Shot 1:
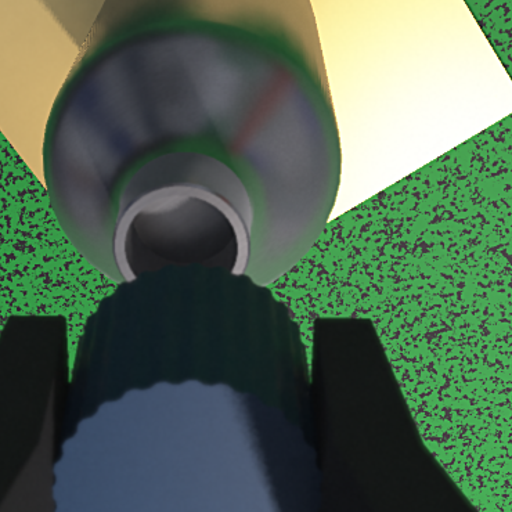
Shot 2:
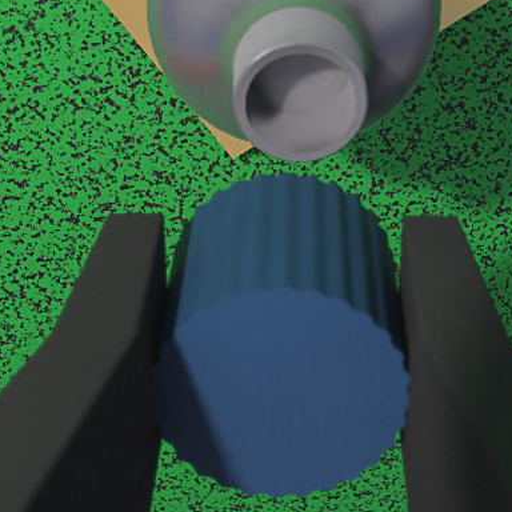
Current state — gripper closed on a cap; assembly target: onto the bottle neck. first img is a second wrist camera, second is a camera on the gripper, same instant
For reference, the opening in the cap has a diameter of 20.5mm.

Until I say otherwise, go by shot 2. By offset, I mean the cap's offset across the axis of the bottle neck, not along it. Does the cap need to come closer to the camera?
Yes.
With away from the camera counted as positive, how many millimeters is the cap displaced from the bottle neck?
2.5 mm
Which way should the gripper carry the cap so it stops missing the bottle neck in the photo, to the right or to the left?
It should carry it to the right.
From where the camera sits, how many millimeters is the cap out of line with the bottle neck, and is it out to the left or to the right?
3.3 mm, to the left
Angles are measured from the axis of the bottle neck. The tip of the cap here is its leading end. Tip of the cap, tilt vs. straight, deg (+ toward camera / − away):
-2°
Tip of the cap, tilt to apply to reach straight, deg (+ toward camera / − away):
2°
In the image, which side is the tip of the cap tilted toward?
Right
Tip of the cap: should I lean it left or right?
Left.
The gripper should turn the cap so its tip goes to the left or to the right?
So the tip goes to the left.
